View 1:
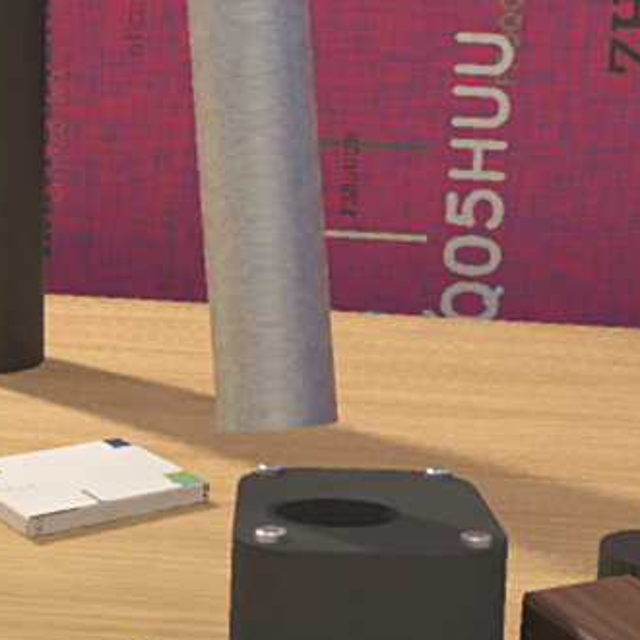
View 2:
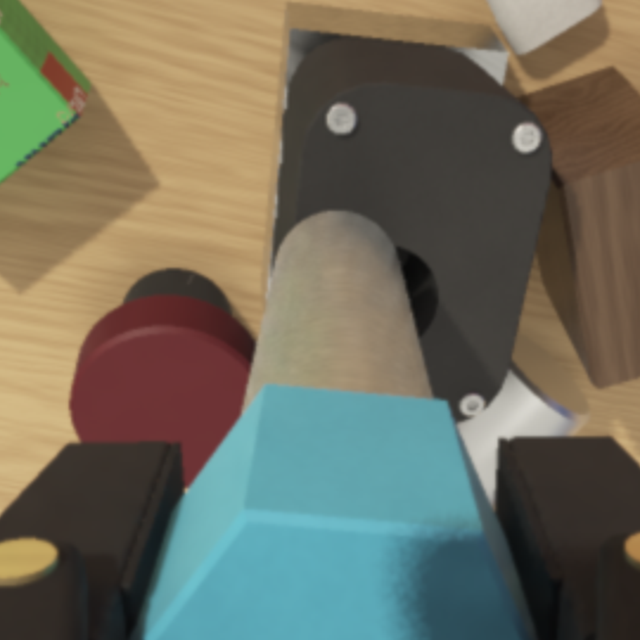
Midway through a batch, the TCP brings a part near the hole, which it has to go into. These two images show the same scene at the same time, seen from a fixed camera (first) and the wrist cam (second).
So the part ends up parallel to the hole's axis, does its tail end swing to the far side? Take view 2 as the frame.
yes
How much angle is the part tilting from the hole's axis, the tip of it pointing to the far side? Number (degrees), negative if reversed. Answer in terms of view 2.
8.0
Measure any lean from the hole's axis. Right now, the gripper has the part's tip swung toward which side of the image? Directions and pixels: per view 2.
Right
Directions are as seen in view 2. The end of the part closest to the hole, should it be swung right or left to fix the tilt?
It should be swung left.
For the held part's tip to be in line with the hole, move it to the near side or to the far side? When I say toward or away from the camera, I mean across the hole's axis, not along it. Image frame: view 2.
far side
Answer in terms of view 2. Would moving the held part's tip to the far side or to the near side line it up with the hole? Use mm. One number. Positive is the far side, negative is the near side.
11
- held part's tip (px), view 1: (277, 425)
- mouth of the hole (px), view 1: (337, 512)
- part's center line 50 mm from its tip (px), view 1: (255, 100)
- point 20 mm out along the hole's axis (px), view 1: (342, 378)
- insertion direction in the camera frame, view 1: [-0.04, 1.00, 0.07]
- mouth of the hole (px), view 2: (381, 301)
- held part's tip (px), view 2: (337, 274)
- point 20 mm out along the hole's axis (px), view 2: (399, 352)
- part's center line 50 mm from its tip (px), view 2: (338, 389)
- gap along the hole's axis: 11 mm
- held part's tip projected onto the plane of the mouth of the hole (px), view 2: (330, 249)
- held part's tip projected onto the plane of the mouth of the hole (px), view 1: (275, 499)
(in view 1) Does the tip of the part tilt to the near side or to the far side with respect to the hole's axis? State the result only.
near side
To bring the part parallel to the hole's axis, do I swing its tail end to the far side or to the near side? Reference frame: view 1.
near side
